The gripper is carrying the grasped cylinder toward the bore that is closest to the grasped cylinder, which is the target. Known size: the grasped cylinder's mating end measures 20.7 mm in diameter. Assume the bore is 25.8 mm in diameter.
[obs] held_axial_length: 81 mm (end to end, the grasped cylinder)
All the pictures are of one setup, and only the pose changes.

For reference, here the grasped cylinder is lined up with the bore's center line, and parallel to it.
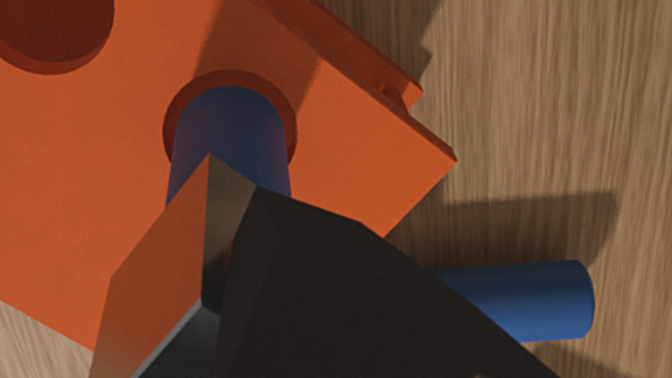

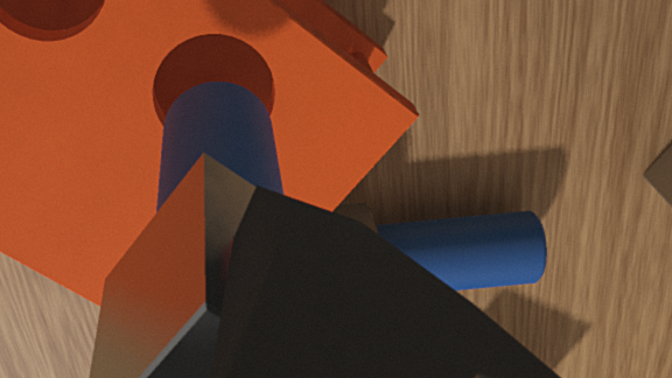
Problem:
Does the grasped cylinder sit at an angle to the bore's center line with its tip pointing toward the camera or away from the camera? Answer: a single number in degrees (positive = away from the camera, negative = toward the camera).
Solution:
0.1

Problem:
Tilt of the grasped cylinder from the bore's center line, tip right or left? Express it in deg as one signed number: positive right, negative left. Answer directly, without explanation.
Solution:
0.4

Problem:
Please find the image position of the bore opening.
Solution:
(213, 95)

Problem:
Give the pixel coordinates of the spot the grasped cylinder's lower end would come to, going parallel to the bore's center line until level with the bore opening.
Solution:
(215, 90)

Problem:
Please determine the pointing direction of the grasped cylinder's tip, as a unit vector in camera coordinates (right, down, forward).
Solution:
[-0.03, -0.59, 0.81]

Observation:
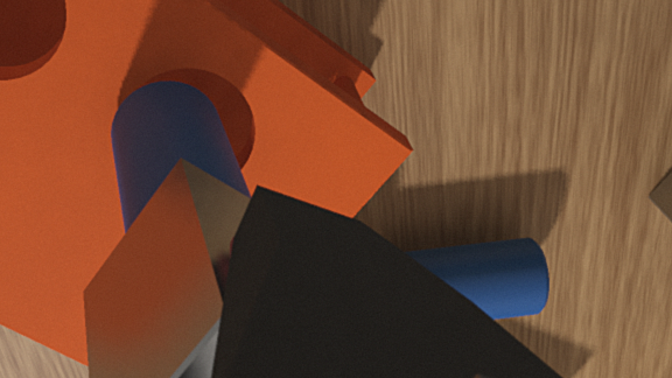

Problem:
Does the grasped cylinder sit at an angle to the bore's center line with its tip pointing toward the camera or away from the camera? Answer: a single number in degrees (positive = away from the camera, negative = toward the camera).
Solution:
-0.3

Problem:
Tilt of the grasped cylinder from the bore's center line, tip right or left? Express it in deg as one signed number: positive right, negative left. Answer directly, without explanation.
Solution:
-6.4

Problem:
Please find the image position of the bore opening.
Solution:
(188, 134)

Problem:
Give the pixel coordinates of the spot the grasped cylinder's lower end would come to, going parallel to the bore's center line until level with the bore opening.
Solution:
(165, 127)

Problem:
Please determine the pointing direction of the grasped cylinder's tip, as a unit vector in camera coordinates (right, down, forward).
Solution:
[-0.18, -0.59, 0.79]

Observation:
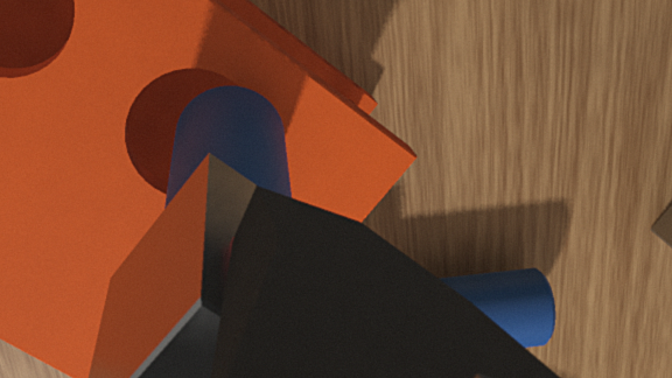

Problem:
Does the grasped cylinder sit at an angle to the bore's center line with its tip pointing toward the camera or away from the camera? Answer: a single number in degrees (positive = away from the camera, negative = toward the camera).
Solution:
-4.7

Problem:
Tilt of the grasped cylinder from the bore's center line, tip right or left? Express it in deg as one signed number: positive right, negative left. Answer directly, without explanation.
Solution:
4.5

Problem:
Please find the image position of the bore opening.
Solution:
(192, 136)

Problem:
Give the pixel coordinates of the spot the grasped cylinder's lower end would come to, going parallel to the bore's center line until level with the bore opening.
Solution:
(229, 134)

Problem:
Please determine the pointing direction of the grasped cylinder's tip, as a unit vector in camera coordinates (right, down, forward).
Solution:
[0.00, -0.57, 0.82]
